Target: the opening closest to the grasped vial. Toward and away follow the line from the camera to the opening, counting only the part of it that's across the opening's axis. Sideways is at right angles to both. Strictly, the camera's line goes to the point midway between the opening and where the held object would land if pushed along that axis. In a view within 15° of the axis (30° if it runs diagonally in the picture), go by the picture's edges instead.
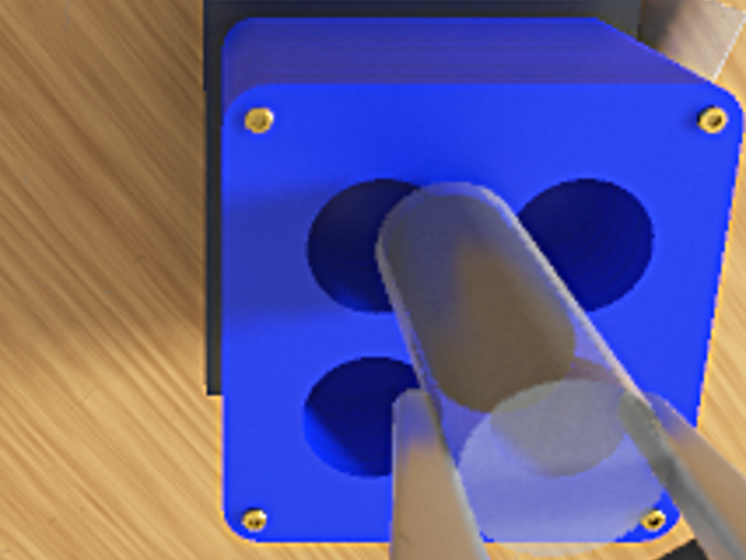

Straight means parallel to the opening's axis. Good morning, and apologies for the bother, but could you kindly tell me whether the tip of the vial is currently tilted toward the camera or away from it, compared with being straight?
Toward
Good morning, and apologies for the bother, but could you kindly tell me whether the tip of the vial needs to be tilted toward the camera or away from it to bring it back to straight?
Away
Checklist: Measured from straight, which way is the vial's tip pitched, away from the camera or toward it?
The tip is pitched 2° toward the camera.
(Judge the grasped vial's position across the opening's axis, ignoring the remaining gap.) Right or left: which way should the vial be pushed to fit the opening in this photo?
It should be pushed to the left.
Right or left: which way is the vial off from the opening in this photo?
It's off to the right.
